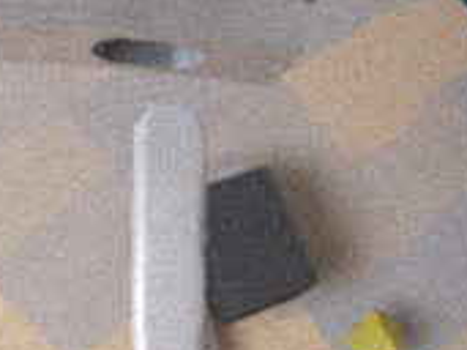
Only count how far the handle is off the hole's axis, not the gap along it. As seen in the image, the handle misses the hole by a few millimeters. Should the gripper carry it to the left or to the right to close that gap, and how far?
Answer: To the left, 5.2 mm
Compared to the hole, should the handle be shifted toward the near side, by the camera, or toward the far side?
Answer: Toward the near side, 5.8 mm.
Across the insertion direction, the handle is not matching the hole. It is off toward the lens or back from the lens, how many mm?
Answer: Back from the lens, 5.8 mm.
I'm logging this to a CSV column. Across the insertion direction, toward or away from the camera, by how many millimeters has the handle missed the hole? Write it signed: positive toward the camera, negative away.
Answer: -5.8
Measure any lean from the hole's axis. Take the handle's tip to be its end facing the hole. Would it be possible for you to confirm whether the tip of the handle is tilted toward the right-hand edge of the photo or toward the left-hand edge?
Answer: It is tilted toward the left-hand edge.
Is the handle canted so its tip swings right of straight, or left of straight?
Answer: Left
